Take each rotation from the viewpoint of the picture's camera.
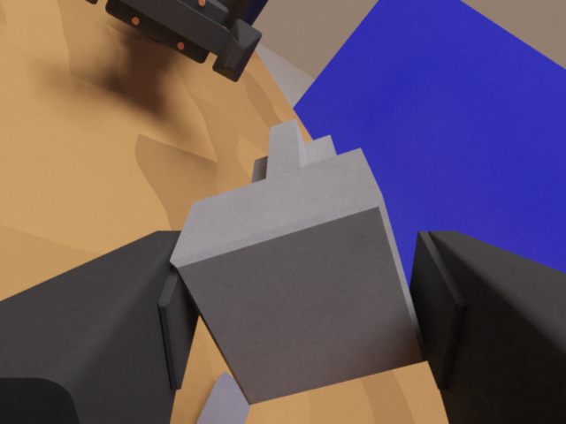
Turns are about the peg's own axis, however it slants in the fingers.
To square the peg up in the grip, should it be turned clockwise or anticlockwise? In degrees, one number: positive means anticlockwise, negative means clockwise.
-19
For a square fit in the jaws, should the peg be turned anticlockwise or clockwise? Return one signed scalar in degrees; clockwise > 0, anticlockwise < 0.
19
